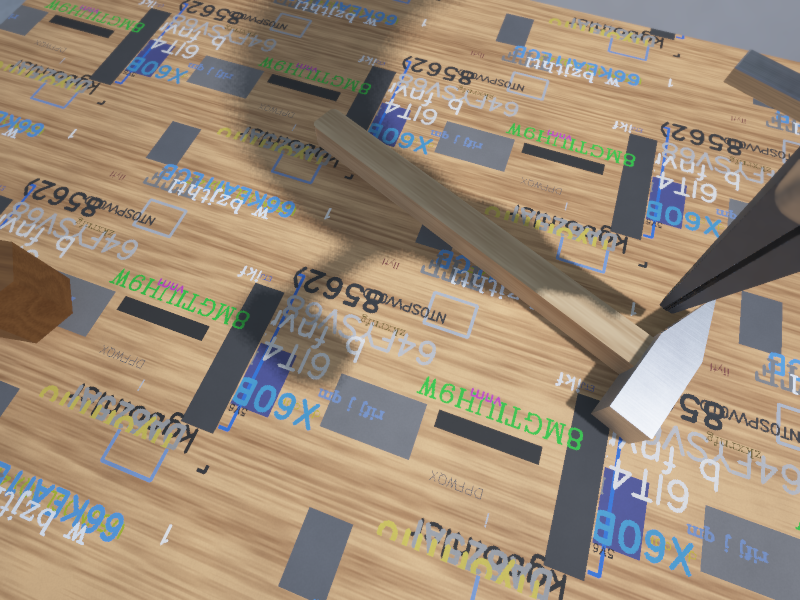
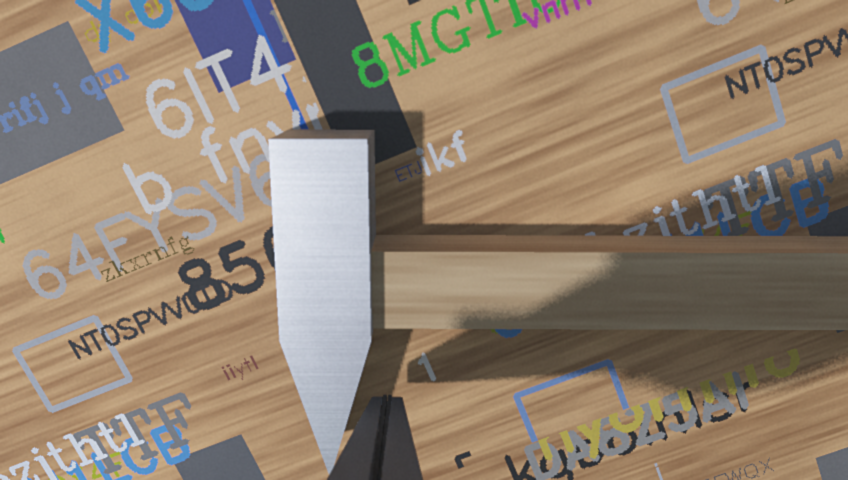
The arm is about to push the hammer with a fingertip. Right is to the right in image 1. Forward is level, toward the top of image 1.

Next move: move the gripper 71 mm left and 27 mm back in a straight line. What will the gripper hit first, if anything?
The hammer
